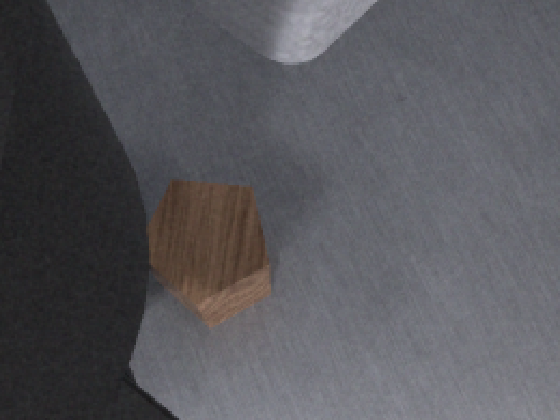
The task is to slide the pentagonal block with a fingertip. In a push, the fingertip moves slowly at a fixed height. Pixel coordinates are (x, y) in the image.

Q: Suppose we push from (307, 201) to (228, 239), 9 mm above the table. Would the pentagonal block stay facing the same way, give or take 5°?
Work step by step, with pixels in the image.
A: In the image, it goes mostly left.
The center of mass is at (211, 255). Projected to the push's height, it's at (214, 263).
The push's line passes above the center of mass.
Pushing left, above the center of mass, turns it counterclockwise.
Answer: No
